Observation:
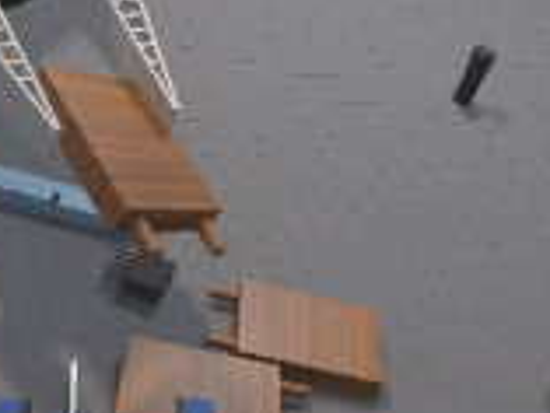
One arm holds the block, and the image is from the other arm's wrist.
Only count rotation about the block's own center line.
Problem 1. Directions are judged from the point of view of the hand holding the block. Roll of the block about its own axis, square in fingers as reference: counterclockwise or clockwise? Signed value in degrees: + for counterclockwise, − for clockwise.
19
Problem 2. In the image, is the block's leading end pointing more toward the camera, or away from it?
toward
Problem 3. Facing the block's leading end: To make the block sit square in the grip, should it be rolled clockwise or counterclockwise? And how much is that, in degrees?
19 degrees counterclockwise
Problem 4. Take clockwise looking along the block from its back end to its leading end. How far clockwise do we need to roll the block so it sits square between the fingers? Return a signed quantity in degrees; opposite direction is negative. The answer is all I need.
19
